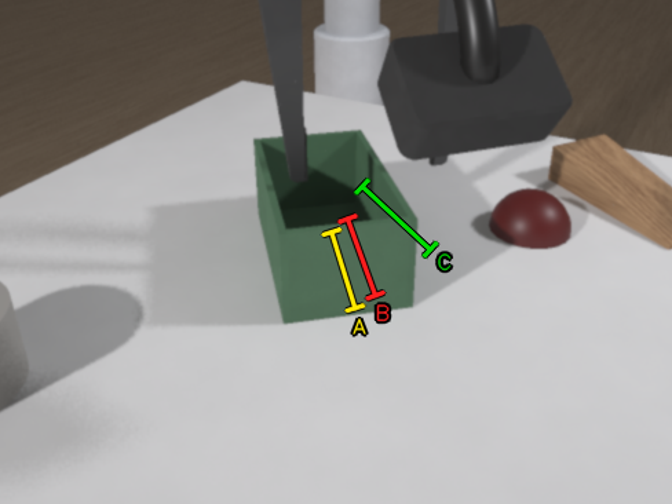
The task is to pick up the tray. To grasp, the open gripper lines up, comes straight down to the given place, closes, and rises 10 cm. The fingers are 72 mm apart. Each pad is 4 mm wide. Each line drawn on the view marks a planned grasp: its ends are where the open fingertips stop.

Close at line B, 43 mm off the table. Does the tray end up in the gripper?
Yes
